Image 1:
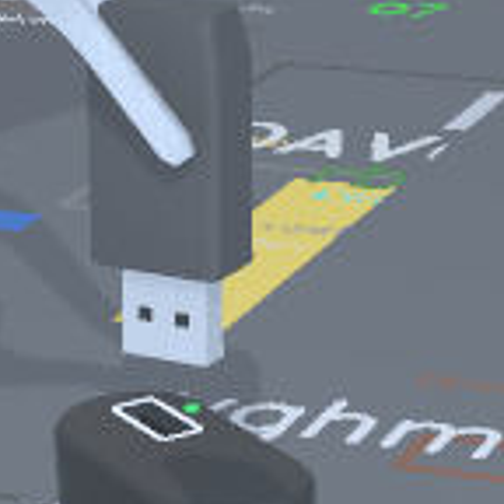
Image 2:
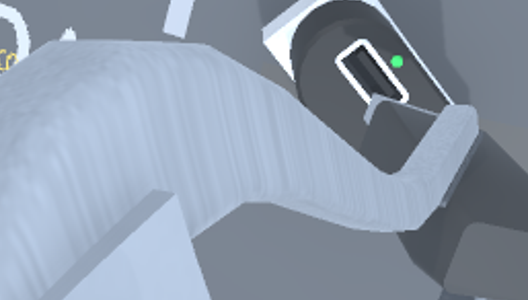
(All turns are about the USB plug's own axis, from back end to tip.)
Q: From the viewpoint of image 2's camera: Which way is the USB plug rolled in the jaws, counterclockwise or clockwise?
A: clockwise

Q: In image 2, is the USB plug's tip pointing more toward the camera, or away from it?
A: away

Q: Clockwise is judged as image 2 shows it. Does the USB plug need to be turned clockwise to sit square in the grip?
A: no
